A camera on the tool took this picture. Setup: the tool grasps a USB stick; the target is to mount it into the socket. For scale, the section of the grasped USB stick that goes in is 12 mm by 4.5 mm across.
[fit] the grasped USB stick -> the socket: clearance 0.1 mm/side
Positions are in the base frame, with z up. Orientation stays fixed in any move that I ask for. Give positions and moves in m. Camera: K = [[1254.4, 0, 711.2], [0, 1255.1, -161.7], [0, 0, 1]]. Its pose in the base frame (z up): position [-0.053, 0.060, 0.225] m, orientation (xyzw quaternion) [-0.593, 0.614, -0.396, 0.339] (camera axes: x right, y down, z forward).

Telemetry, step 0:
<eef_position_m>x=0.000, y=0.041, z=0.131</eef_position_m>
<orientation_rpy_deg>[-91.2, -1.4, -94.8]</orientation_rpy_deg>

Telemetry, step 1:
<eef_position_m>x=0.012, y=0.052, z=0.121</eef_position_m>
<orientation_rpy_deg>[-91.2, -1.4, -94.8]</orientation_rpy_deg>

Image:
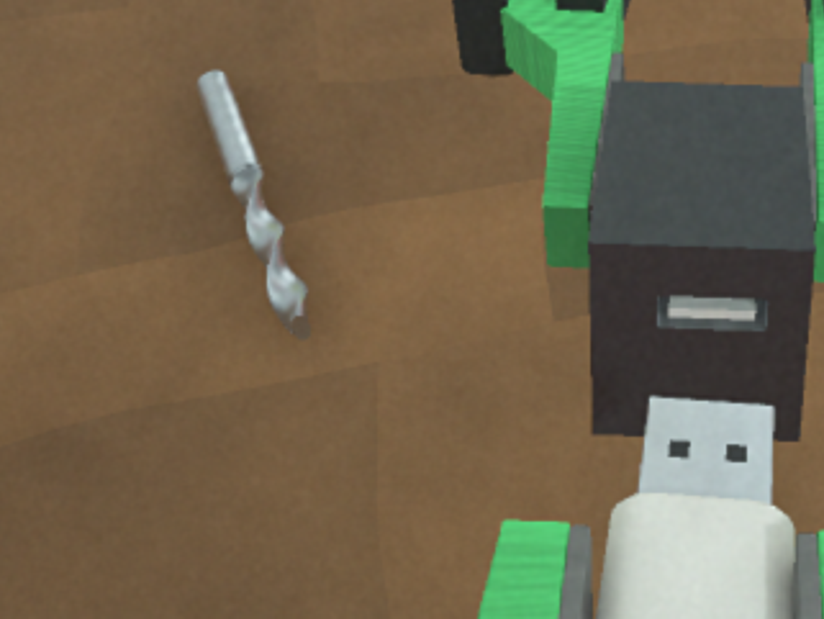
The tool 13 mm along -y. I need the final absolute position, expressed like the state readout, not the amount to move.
x=0.012, y=0.039, z=0.121
